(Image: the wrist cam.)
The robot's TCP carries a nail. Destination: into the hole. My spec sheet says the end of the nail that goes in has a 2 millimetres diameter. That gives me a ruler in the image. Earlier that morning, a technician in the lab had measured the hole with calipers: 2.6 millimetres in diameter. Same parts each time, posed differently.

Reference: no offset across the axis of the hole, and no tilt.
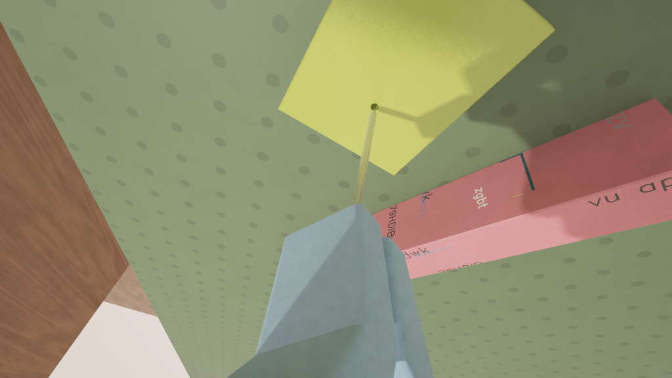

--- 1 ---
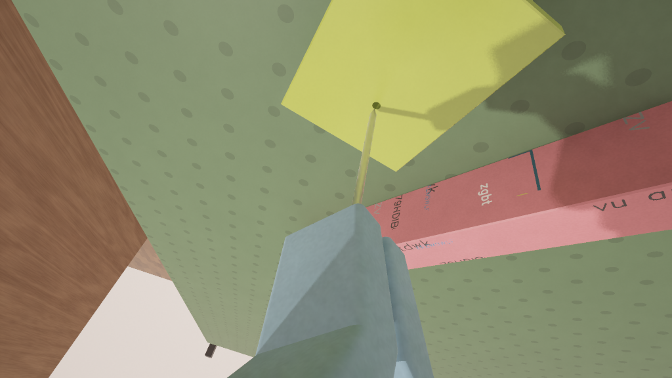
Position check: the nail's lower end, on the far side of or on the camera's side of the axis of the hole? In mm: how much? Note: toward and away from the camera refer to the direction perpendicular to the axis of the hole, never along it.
far side, 0.9 mm
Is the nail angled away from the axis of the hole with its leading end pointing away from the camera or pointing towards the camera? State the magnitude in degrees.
away, 5 degrees
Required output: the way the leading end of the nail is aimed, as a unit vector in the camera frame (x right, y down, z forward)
[0.19, -0.72, 0.67]

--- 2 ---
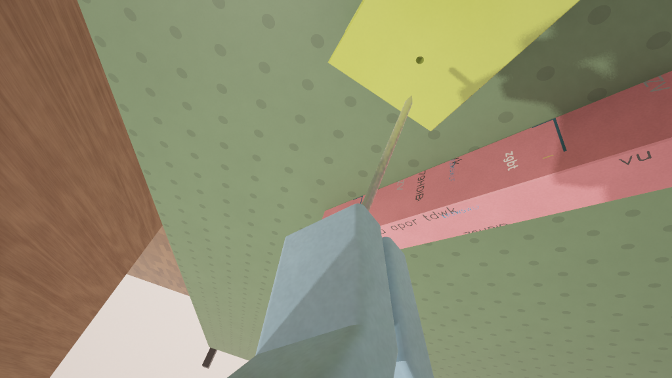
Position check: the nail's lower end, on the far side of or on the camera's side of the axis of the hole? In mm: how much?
camera's side, 0.9 mm
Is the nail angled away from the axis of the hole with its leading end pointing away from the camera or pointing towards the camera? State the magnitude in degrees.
towards, 5 degrees
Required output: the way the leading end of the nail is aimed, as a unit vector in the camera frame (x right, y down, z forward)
[0.38, -0.76, 0.52]

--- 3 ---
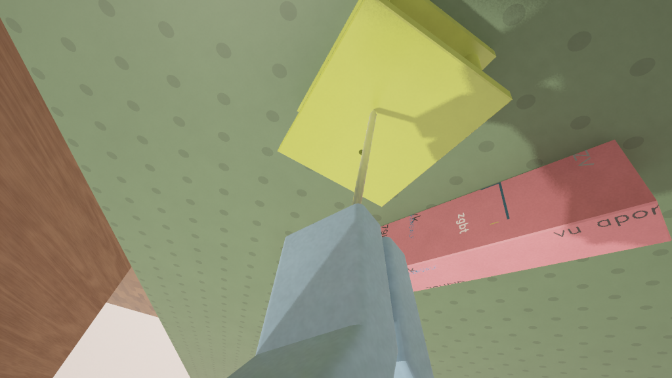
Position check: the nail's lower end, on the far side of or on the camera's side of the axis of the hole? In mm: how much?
camera's side, 17.7 mm
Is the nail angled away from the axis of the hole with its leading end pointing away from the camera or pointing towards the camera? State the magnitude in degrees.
0 degrees
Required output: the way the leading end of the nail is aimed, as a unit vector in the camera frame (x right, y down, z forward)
[0.19, -0.72, 0.67]

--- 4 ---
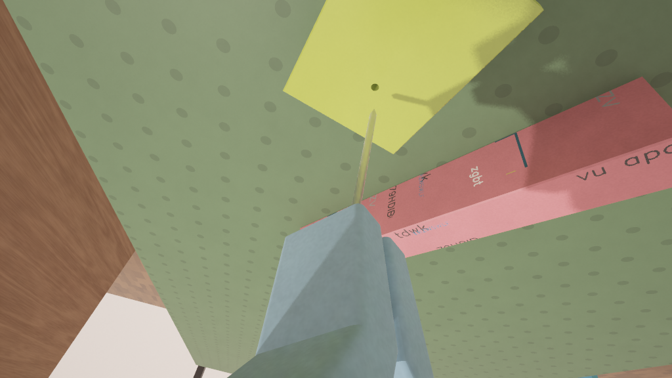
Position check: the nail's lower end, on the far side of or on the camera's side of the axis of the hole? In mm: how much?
far side, 1.1 mm
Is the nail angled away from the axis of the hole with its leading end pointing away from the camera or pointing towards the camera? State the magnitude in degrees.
away, 2 degrees
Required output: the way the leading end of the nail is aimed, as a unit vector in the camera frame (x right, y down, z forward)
[0.19, -0.72, 0.67]

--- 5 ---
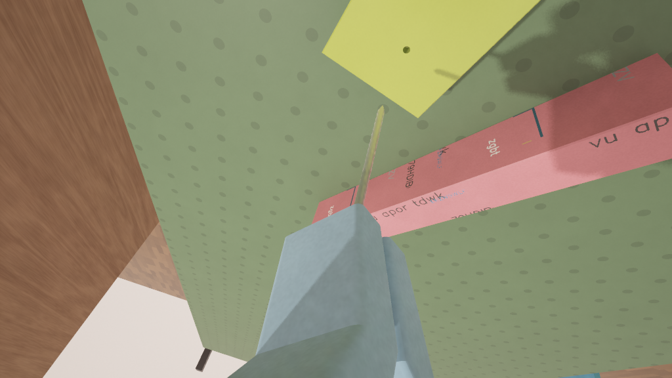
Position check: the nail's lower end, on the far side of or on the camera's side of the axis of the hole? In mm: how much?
far side, 2.9 mm
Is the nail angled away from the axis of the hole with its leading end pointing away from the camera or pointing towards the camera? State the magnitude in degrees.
0 degrees
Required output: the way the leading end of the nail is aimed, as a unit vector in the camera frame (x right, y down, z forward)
[0.23, -0.74, 0.64]

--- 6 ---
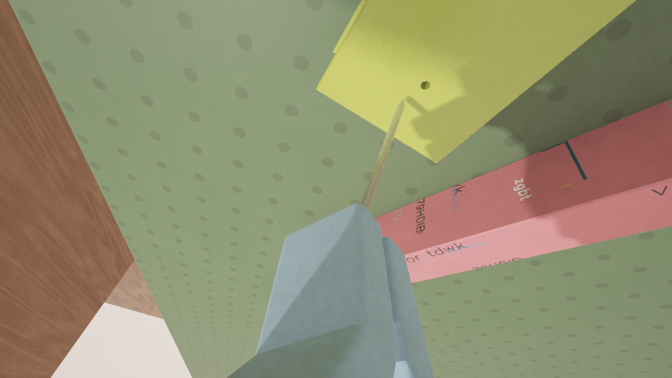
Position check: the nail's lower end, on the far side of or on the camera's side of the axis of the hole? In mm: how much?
far side, 3.0 mm
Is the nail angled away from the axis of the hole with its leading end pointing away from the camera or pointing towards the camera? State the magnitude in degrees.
towards, 4 degrees
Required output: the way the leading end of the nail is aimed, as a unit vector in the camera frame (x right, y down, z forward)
[0.34, -0.75, 0.56]

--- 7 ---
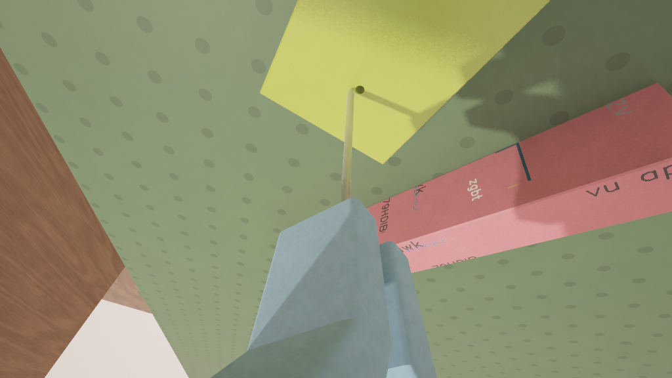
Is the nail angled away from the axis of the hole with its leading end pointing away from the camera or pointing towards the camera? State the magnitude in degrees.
towards, 4 degrees
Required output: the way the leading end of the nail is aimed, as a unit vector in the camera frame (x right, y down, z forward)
[0.06, -0.80, 0.60]
